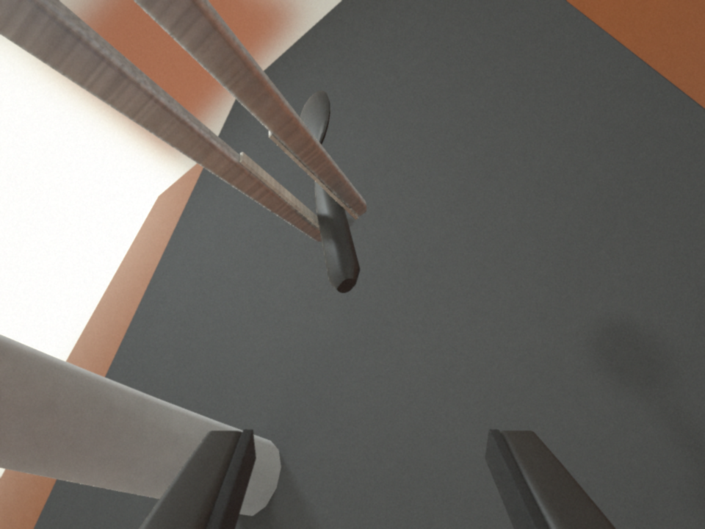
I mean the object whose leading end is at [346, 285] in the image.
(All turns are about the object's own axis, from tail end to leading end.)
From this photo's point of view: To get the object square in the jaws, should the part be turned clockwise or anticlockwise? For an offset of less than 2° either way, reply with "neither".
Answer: clockwise
